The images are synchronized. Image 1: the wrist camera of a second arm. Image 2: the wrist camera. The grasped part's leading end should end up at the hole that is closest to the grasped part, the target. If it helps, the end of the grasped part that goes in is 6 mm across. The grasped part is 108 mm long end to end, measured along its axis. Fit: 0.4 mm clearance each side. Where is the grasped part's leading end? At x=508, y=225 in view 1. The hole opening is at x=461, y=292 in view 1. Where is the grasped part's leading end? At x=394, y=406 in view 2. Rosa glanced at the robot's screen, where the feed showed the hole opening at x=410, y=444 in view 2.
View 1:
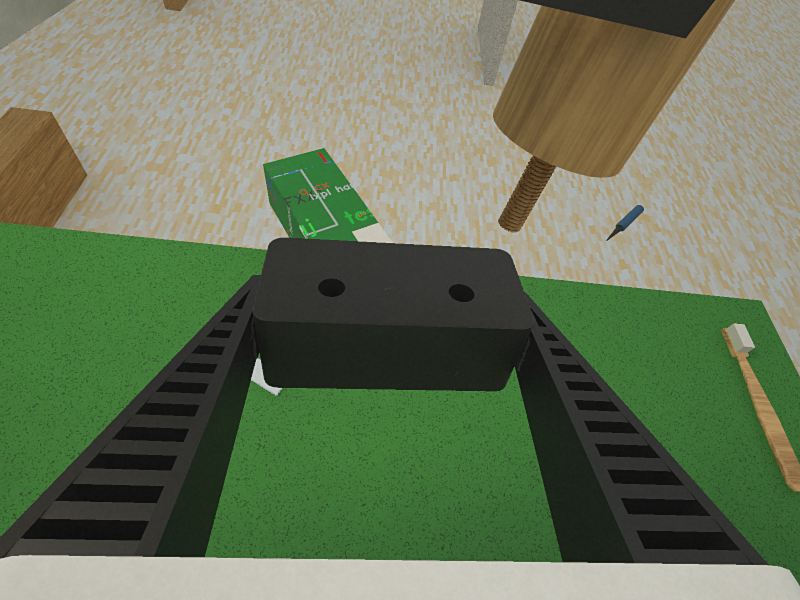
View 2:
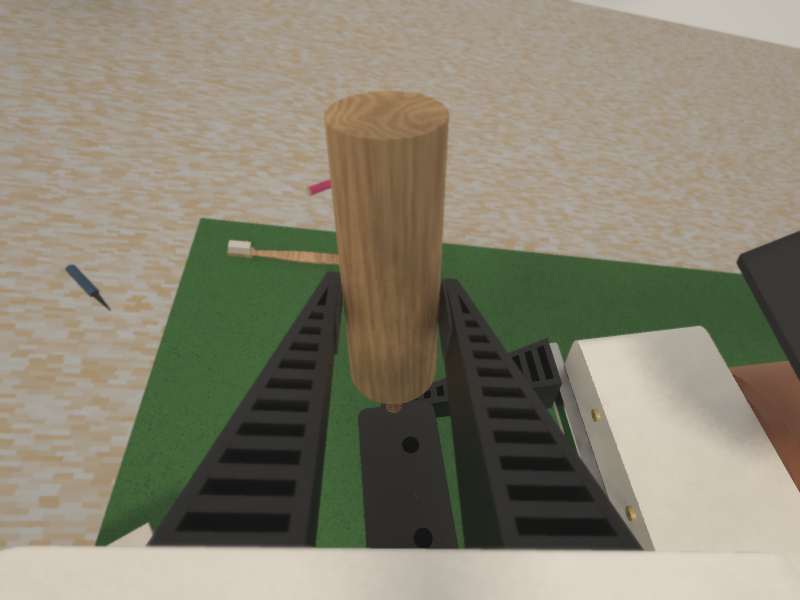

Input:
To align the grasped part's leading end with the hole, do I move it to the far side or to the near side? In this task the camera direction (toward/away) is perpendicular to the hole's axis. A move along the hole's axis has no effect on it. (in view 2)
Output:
near side
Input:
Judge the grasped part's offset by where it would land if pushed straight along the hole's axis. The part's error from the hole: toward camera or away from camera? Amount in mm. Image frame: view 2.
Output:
Away from camera, 8.1 mm.
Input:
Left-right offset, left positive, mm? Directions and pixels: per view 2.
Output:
6.3 mm
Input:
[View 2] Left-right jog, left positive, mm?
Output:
-6.3 mm
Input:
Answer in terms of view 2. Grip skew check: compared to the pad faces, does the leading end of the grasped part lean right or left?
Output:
right
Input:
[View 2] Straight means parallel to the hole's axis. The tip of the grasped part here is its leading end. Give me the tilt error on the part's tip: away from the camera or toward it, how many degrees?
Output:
Toward the camera, 10°
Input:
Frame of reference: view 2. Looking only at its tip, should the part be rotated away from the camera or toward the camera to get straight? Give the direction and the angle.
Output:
Away from the camera, 10°
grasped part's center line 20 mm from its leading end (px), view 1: x=550, y=150
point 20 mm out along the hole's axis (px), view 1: x=479, y=229
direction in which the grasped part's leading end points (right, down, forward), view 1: [-0.28, 0.68, 0.68]
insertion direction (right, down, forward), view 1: [-0.11, 0.71, 0.69]
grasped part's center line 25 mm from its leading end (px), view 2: x=393, y=364
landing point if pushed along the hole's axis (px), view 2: x=394, y=424
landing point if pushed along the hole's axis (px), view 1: x=490, y=280
